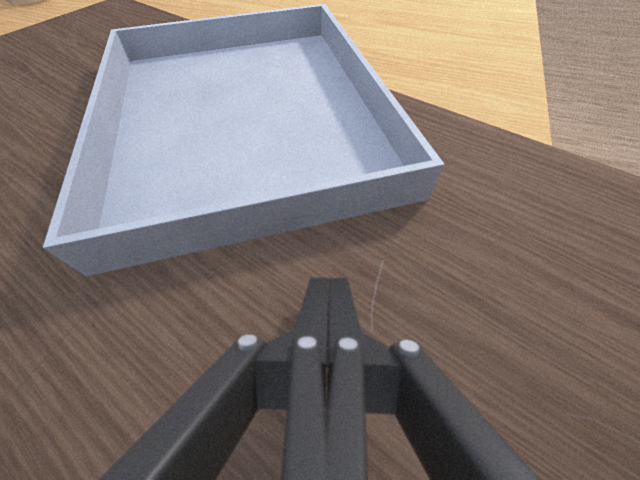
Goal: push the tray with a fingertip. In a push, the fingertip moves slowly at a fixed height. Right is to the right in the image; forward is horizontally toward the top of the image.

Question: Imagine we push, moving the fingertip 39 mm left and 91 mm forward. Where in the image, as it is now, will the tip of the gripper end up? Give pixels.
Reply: (260, 151)

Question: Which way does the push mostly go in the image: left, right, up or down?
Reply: up

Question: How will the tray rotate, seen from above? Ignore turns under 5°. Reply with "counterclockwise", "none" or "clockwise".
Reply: none
